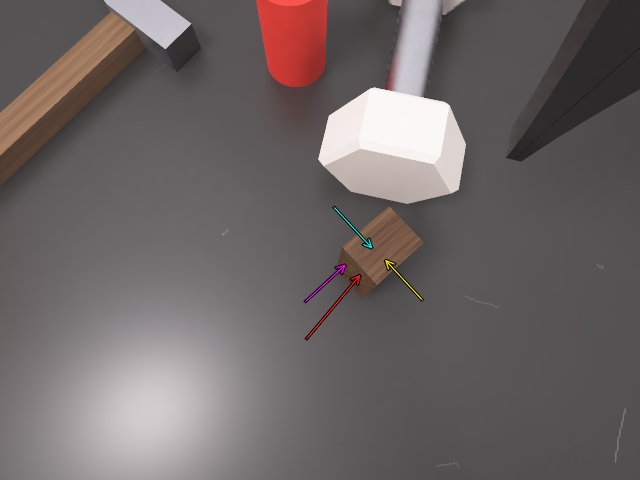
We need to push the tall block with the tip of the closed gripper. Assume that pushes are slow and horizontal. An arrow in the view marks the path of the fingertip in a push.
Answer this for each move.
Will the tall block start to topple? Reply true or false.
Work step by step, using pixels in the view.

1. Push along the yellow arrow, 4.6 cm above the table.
Center of mass: [373, 257]
Path: [422, 299] to [385, 260]
The push is 4.6 cm up, and the edge of the base is 1.1 cm past the center of mass.
Tipping takes table friction over about 0.2, and most tables have more.
Answer: true
